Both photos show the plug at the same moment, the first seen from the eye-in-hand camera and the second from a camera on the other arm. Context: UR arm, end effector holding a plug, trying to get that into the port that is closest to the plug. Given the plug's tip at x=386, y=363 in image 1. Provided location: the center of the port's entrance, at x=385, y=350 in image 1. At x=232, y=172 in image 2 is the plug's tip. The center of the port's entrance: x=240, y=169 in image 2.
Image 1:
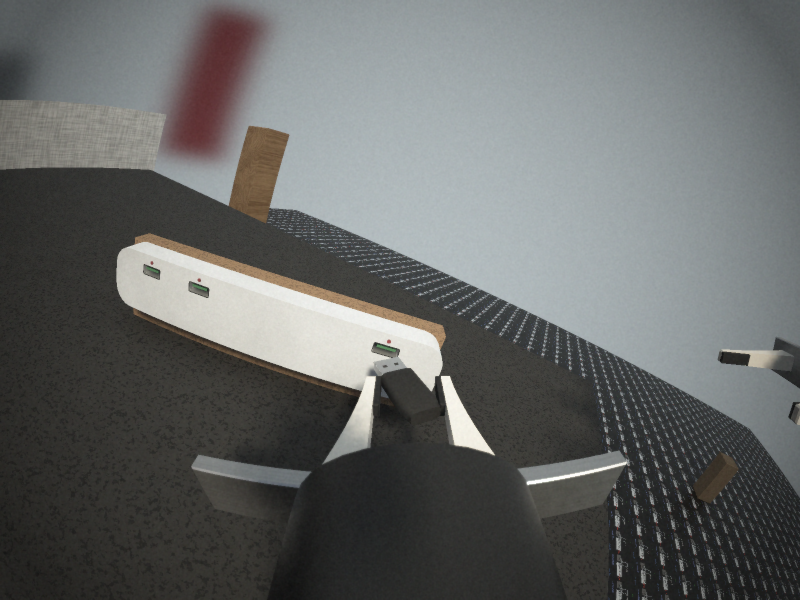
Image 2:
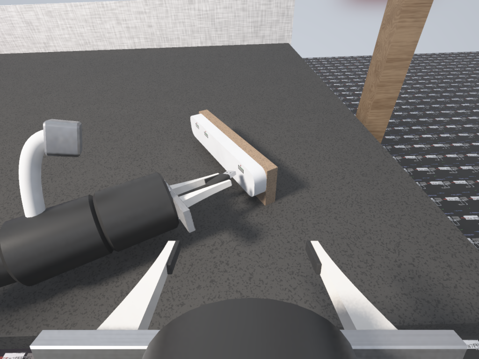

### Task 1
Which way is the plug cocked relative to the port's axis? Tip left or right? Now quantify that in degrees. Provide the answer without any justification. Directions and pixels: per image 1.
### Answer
23° left

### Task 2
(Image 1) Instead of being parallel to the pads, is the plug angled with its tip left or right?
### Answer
left

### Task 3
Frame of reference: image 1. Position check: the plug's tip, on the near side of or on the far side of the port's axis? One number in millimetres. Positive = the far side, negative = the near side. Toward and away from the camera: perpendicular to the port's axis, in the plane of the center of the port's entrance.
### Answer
-0.2

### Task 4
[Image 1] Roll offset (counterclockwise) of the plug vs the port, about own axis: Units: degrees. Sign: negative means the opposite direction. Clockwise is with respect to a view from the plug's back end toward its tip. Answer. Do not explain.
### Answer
18

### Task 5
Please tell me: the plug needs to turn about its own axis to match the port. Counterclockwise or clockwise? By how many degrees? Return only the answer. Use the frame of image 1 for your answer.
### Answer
18° clockwise
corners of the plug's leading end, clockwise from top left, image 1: x=373, y=361, x=398, y=356, x=398, y=364, x=373, y=369
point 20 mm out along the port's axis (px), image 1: x=383, y=372
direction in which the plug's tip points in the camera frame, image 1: [-0.39, -0.33, 0.86]
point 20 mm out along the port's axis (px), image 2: x=226, y=174
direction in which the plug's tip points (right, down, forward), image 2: [0.61, -0.43, 0.66]
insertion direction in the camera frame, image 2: [0.87, -0.33, 0.37]
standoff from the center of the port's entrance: 12.2 mm
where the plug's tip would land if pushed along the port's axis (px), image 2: x=241, y=169
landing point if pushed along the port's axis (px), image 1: x=387, y=350
